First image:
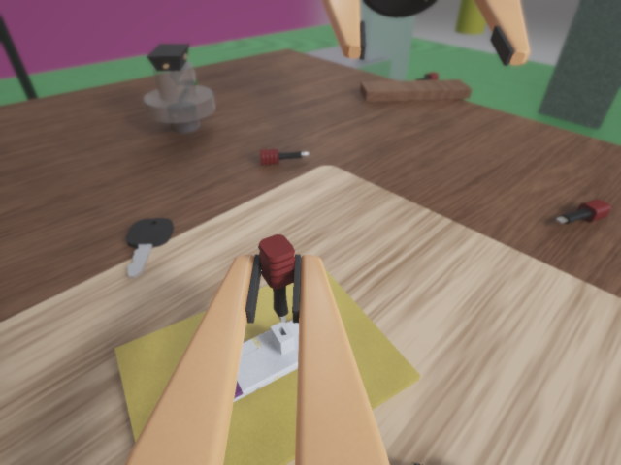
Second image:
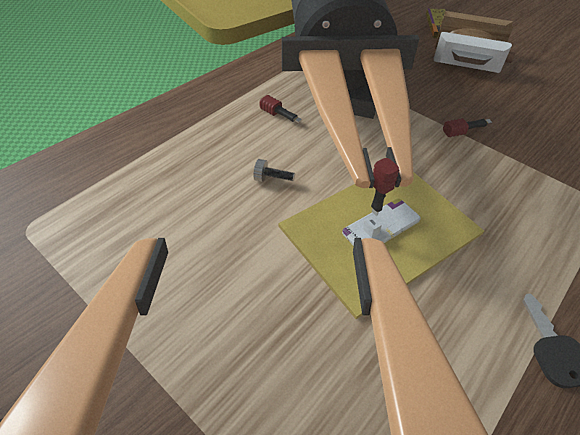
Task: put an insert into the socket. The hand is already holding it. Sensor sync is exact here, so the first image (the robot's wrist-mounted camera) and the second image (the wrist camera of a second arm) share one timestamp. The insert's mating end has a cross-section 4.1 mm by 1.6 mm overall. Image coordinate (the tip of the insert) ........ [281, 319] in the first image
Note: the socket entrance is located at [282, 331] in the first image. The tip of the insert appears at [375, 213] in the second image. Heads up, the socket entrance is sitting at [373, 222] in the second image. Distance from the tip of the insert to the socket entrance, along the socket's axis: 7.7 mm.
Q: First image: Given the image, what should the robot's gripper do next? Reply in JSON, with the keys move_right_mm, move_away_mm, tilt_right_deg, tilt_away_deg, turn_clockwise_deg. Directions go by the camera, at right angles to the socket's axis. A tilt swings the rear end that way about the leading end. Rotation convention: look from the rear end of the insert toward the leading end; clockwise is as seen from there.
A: {"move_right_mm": -0.1, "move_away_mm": 0.0, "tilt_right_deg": 0, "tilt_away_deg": 0, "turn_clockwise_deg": 0}
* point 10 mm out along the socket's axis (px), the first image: [281, 315]
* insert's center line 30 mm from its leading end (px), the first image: [277, 260]
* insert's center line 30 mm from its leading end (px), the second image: [384, 175]
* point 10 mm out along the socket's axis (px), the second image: [375, 210]
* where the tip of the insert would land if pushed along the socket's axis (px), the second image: [372, 222]
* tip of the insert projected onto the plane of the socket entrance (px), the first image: [282, 331]
